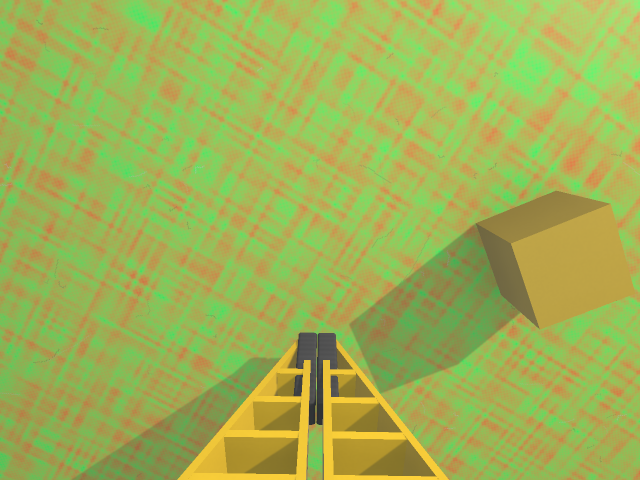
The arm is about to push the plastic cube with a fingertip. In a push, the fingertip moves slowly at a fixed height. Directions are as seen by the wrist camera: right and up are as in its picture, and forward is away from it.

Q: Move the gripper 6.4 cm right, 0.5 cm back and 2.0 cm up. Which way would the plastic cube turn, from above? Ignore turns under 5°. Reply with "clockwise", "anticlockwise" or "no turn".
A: anticlockwise

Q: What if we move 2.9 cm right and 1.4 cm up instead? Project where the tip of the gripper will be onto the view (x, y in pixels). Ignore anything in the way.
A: (409, 298)

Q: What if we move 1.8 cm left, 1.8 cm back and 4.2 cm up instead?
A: (250, 204)

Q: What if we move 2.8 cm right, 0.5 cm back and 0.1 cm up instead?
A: (409, 341)

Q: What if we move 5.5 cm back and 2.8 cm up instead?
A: (315, 261)
